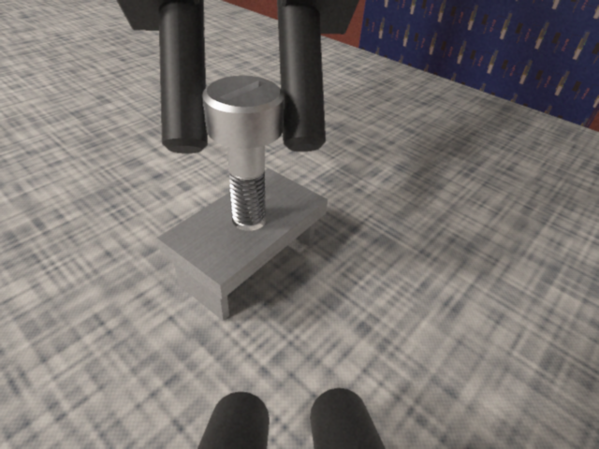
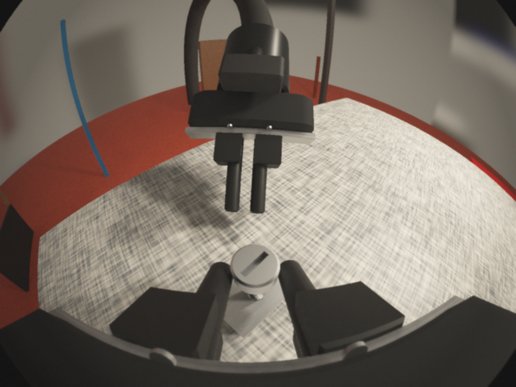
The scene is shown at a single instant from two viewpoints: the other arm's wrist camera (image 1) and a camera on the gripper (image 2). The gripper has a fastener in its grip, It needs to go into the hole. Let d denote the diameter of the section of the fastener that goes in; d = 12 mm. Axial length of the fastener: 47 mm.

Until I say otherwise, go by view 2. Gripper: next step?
It's lined up and straight, so slide it straight in.
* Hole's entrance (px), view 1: x=249, y=218
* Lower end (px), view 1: x=249, y=216
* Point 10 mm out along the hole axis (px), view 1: x=248, y=197
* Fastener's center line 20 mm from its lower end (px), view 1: x=247, y=170
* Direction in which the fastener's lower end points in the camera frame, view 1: [-0.05, 0.74, 0.68]
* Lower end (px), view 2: x=256, y=292
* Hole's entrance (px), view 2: x=255, y=292
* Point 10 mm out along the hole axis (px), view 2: x=255, y=288
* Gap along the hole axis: 1.1 mm
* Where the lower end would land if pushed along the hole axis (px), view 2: x=256, y=292
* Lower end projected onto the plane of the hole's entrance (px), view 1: x=249, y=218

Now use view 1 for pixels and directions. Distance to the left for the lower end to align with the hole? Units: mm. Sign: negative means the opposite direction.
-0.1

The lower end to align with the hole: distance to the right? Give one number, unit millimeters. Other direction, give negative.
0.1
